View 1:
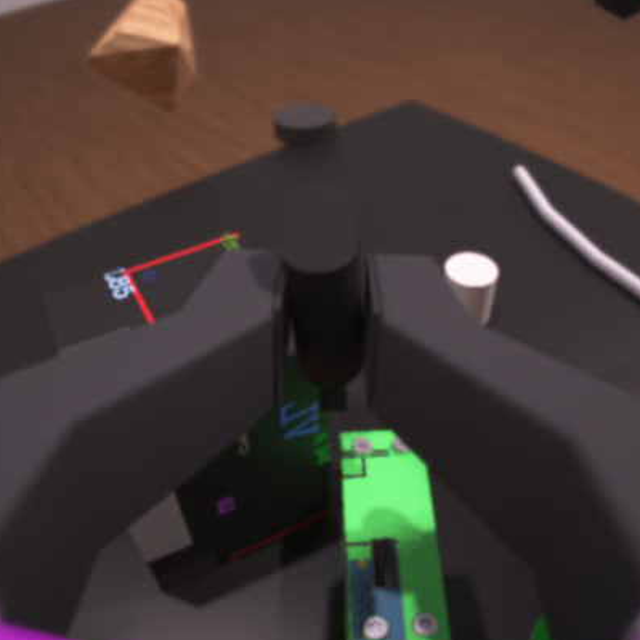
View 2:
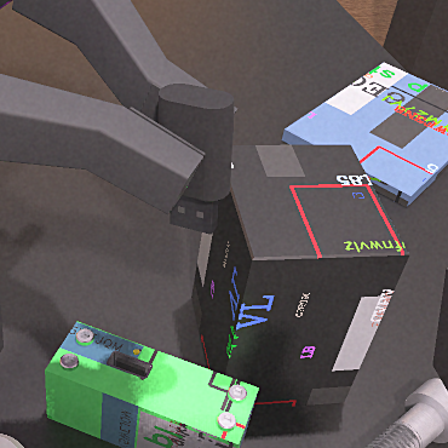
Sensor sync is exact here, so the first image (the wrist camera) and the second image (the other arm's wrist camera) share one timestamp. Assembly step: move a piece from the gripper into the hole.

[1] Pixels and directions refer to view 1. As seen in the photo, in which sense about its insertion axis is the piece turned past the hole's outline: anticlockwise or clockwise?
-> clockwise

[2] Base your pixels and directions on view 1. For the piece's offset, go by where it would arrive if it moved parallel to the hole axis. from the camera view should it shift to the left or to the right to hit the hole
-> to the right

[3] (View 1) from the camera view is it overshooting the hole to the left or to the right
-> to the left

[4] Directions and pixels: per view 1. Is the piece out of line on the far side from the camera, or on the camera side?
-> On the far side from the camera, 9.0 mm.

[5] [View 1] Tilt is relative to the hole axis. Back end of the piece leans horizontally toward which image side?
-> Left

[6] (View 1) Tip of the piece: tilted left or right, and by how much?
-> Right by 2°

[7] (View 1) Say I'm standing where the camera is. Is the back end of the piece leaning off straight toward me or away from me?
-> Toward

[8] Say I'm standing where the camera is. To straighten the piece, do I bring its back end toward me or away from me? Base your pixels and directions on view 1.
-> Away
